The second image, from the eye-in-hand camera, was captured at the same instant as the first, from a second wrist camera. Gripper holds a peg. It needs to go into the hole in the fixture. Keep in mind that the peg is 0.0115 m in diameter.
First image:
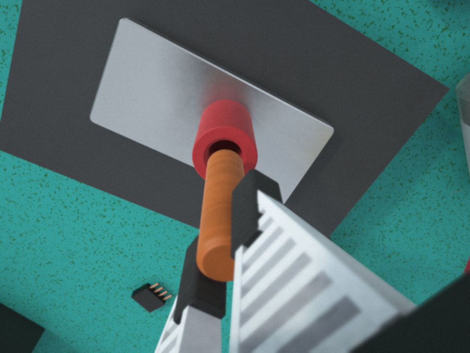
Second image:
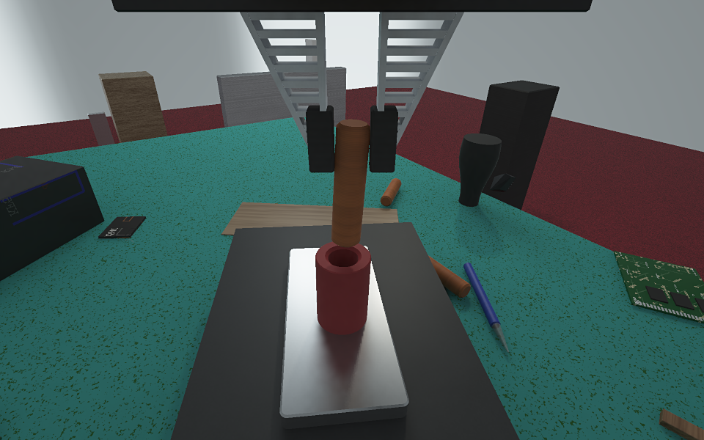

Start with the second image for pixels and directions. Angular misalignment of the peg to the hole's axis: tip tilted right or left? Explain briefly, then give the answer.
Tip at (345, 240)
30 mm back along its center line: (350, 169)
If it were straight, that would be at (347, 169)
The difference has a component of 3.3 px right
At about 2.86 px/mm, that's 3.3 / 2.86 = 1.2 mm
Its tail end leans asin(1.2 / 30) = 2° that way, so its tip points left
So: left
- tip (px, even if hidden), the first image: (225, 164)
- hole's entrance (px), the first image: (224, 157)
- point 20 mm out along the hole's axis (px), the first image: (223, 187)
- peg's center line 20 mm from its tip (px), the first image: (225, 195)
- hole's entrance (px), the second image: (343, 255)
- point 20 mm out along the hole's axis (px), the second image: (344, 212)
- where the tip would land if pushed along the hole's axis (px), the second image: (345, 255)
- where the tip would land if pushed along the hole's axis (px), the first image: (225, 155)
